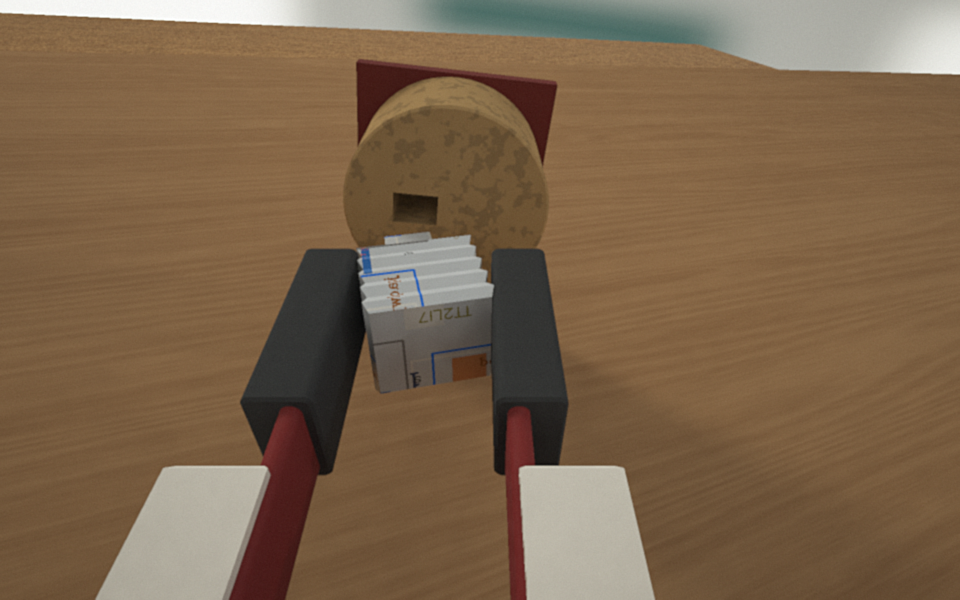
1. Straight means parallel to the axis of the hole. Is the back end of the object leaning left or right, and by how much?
Right, 13°
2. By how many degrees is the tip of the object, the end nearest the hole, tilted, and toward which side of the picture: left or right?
13° to the left
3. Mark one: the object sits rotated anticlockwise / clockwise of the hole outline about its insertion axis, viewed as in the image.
anticlockwise
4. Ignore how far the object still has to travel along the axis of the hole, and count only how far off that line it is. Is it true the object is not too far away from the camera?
No
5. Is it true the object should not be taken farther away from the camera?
Yes
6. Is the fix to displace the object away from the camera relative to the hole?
No
